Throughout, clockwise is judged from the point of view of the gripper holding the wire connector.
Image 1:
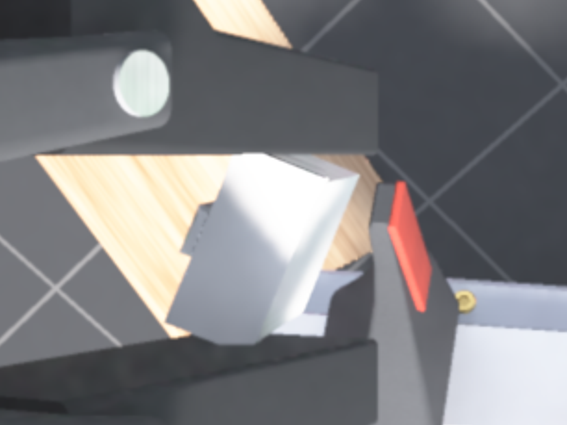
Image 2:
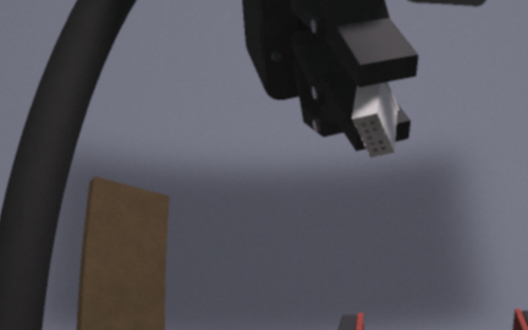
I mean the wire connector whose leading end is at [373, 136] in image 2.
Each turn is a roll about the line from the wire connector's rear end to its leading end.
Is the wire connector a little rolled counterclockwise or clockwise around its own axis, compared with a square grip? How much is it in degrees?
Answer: Clockwise, 22 degrees
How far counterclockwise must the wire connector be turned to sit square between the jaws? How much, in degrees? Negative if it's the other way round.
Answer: 22
